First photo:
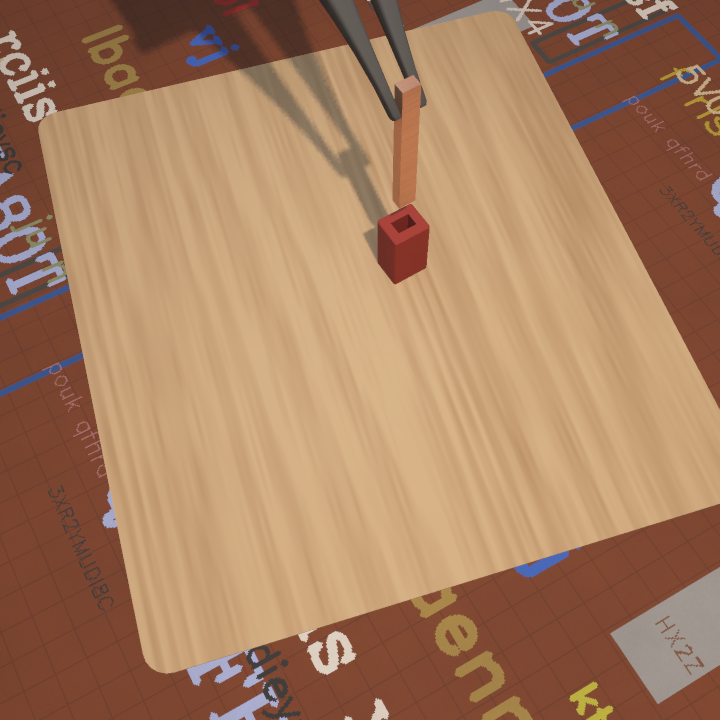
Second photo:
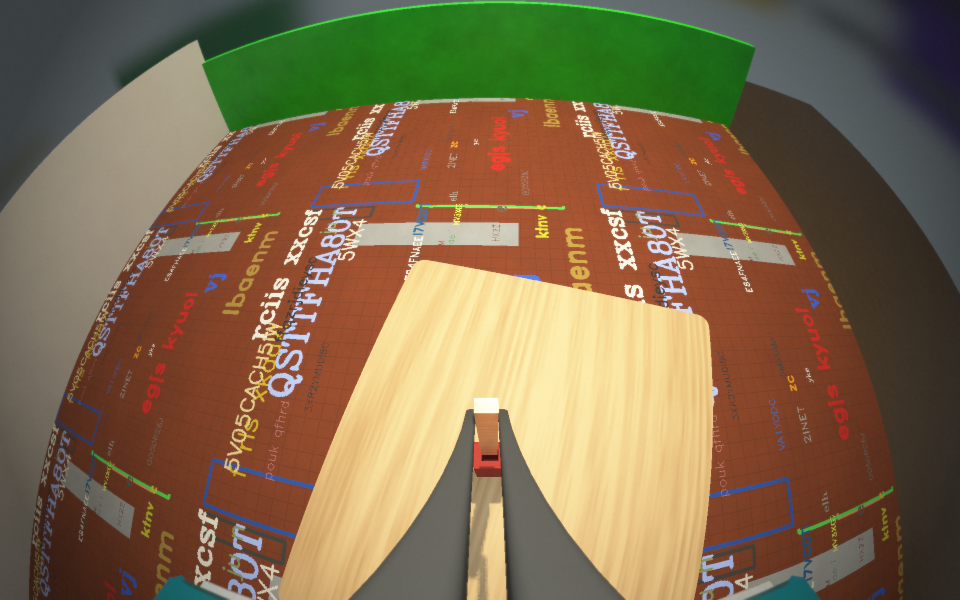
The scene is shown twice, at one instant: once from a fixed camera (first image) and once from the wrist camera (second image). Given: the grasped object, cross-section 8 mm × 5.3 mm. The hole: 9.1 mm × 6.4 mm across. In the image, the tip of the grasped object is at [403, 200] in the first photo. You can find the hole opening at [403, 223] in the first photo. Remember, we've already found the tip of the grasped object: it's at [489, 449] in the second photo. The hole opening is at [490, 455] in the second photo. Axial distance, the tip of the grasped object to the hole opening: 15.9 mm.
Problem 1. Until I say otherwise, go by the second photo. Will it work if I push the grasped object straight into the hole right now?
Yes. It's lined up and straight, so guide it straight in.

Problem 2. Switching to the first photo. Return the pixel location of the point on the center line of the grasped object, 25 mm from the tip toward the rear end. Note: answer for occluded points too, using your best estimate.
[405, 161]

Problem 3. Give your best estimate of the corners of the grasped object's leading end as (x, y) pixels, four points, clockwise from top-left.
[392, 200], [408, 191], [415, 200], [399, 208]

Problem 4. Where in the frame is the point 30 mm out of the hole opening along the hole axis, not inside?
[405, 179]

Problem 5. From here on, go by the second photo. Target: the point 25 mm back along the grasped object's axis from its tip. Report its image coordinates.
[488, 437]

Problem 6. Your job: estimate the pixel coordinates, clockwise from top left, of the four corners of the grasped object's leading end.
[481, 444], [497, 444], [497, 454], [481, 454]

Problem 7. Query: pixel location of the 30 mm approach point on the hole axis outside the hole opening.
[488, 442]

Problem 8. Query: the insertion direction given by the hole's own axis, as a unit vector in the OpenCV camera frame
[0.03, 0.57, 0.82]

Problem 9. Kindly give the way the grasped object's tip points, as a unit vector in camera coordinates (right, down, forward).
[0.02, 0.57, 0.82]

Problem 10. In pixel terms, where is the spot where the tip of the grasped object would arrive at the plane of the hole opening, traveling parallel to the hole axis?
[490, 456]

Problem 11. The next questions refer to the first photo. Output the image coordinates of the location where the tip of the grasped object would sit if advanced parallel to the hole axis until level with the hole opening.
[402, 222]
